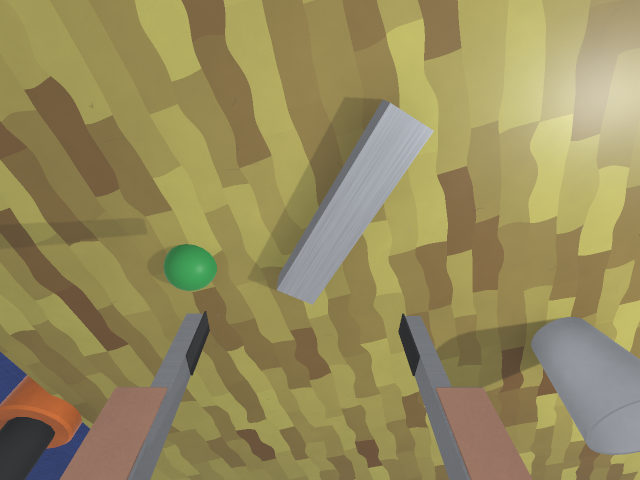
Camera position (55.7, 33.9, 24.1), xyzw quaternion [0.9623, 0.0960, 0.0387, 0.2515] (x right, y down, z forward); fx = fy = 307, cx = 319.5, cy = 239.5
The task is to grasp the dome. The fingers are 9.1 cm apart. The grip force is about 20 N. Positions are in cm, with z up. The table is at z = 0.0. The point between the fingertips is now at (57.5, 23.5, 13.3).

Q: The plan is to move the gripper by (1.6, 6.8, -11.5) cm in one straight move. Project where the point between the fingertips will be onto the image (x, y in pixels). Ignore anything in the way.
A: (348, 135)

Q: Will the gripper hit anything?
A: Yes.
